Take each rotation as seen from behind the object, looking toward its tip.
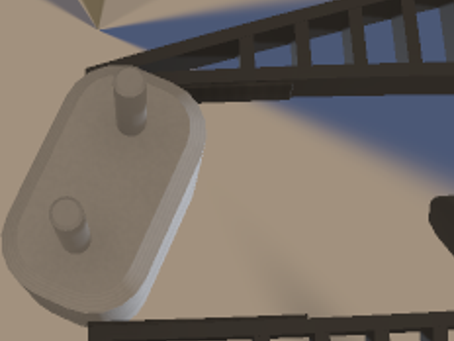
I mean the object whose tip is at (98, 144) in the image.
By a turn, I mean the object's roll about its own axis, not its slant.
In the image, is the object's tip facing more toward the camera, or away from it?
Toward
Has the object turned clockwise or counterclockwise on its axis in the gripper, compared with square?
Counterclockwise
